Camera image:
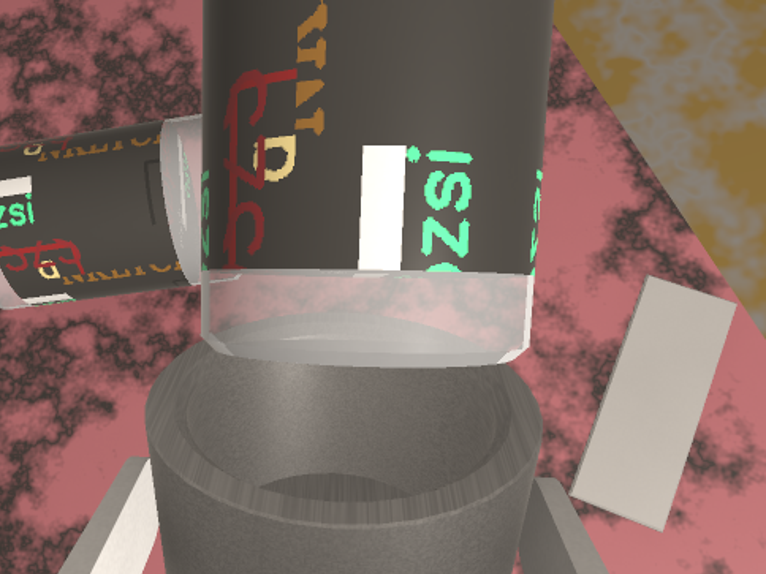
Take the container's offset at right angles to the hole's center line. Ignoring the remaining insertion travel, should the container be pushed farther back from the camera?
Yes.
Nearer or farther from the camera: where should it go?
farther
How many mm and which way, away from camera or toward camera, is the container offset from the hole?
3 mm toward the camera.
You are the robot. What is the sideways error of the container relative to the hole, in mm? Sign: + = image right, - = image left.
+3 mm
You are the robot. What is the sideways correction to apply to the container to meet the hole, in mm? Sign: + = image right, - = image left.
-3 mm
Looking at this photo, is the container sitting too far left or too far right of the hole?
It's sitting too far right.
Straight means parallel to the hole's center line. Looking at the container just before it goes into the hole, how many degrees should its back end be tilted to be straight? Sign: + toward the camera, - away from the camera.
+23°
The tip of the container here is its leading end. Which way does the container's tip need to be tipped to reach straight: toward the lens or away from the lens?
Away from the lens, by 23°.
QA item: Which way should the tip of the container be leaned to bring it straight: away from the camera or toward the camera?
The tip should be leaned 23° away from the camera.
